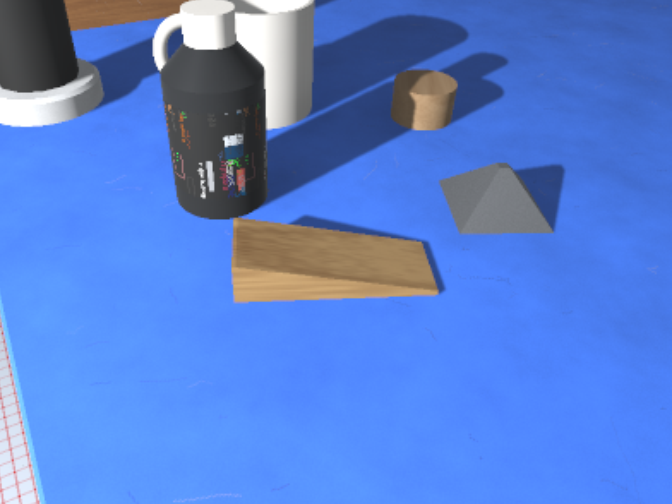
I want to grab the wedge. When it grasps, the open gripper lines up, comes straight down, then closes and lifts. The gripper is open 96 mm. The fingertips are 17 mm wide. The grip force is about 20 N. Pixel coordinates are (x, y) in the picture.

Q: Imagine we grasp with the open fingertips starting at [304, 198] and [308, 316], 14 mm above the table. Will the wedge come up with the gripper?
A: Yes.
